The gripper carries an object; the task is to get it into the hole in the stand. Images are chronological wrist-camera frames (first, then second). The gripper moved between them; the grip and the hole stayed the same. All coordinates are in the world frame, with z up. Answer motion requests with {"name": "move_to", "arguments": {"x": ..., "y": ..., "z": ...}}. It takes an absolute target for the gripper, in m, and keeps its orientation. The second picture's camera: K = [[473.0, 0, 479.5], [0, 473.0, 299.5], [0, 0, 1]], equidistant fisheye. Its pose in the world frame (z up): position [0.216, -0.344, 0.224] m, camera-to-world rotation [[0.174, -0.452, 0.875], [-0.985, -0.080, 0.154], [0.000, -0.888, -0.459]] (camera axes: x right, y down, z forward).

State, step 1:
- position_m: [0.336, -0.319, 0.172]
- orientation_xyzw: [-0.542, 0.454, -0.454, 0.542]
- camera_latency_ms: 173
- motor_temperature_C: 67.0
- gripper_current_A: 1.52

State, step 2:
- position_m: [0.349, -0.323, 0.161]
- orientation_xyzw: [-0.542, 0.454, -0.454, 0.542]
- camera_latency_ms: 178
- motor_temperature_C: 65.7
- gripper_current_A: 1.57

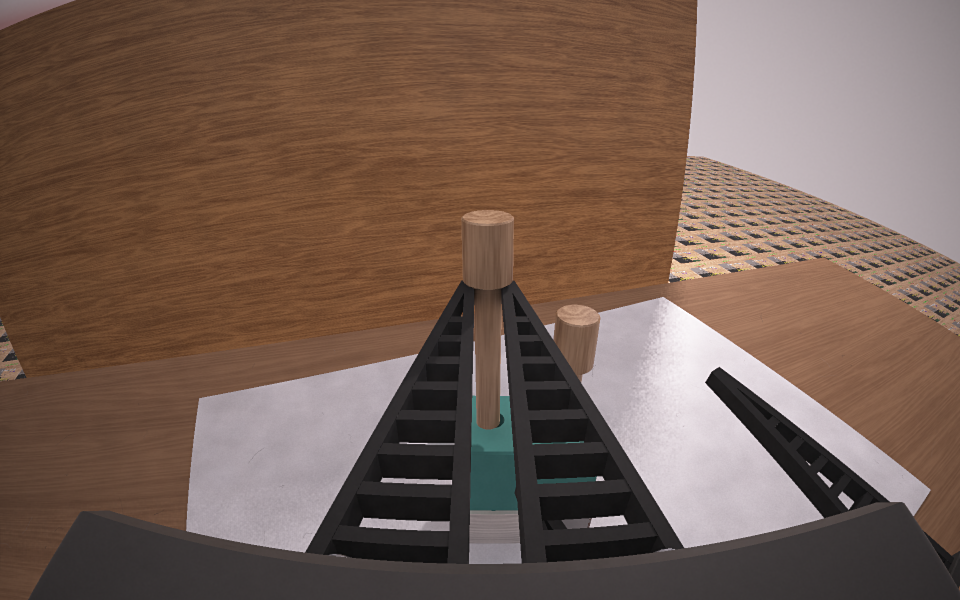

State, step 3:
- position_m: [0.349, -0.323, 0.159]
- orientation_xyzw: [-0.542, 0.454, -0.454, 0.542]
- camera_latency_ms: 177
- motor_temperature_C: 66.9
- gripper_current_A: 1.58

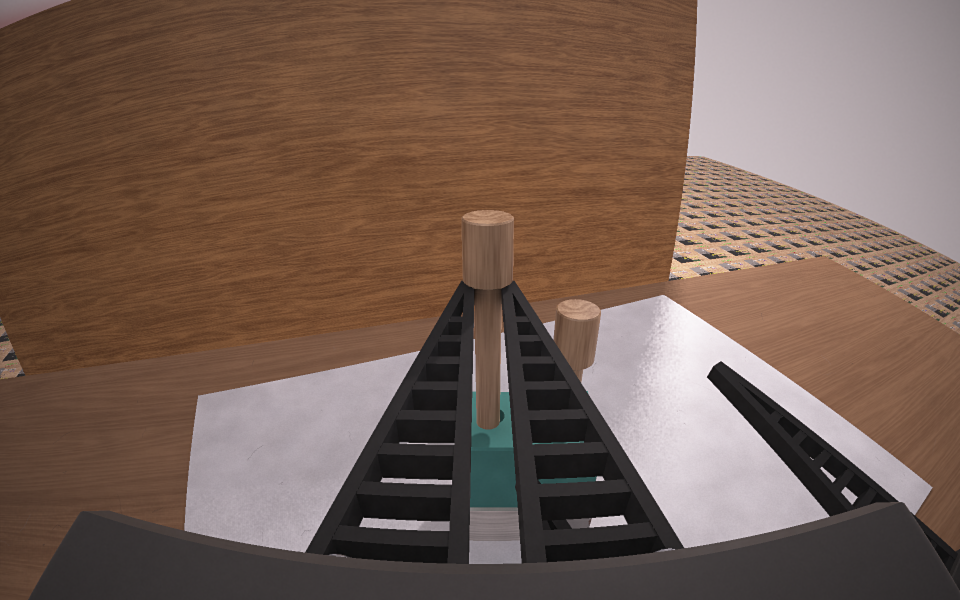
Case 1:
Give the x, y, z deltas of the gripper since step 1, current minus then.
[0.013, -0.004, -0.013]
